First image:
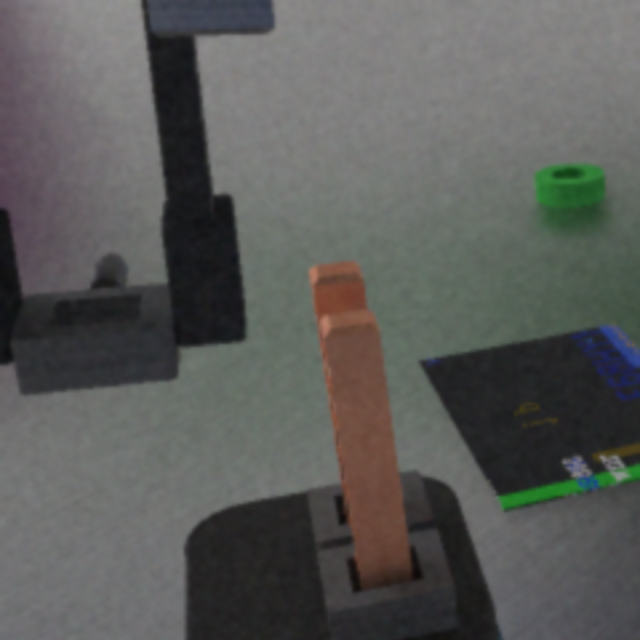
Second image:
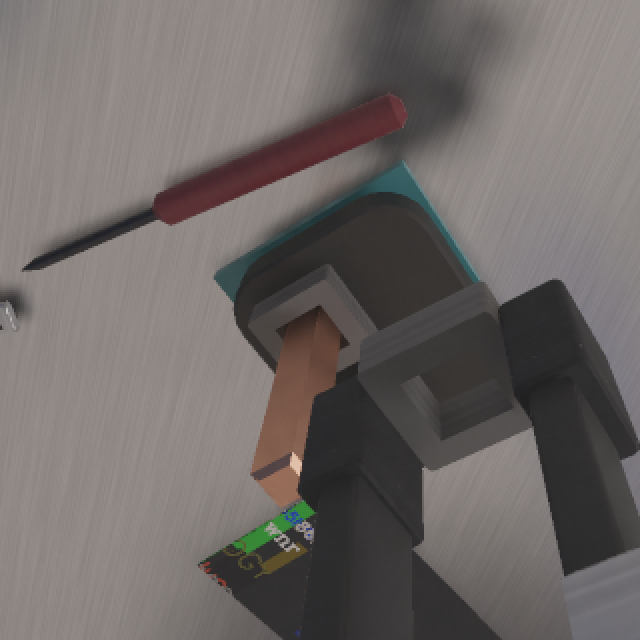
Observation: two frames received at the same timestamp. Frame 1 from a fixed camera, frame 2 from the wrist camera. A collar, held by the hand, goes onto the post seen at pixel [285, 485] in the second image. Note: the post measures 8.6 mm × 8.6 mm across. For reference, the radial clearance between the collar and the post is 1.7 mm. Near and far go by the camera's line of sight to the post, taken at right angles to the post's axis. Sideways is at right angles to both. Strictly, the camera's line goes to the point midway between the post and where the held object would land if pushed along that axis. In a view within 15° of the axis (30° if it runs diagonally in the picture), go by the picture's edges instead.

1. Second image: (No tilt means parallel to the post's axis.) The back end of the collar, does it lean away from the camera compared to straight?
Yes
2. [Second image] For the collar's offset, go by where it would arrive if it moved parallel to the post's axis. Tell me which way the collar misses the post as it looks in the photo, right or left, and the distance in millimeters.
Right, 26 millimeters
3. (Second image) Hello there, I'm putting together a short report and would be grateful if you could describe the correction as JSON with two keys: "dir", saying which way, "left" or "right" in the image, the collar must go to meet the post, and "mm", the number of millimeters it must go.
{"dir": "left", "mm": 26}
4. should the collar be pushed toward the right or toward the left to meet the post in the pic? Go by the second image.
toward the left
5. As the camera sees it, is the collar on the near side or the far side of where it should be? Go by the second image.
the near side
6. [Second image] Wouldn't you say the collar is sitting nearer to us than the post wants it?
Yes
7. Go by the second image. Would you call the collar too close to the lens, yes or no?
Yes
